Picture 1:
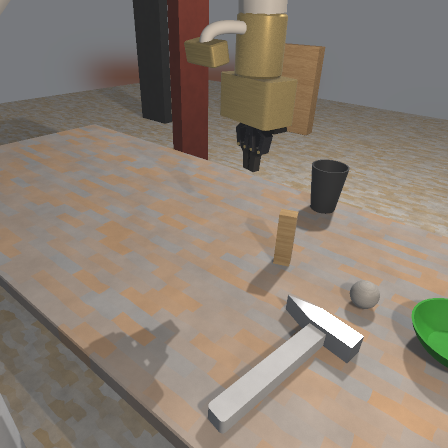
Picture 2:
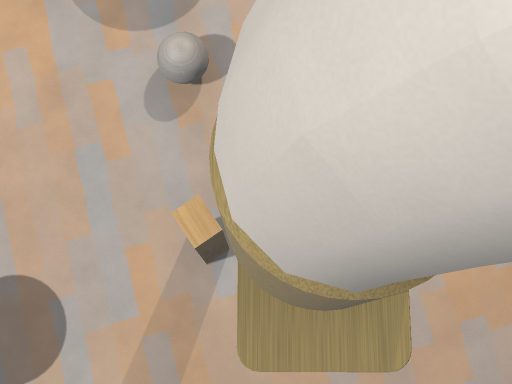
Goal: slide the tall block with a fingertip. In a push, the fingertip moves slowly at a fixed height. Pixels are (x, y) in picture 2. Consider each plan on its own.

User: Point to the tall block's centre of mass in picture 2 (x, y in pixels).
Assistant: (203, 232)

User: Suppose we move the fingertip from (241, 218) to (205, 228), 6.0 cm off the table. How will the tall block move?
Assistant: It starts to tip over.

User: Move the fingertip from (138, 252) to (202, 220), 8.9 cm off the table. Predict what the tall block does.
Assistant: It starts to tip over.
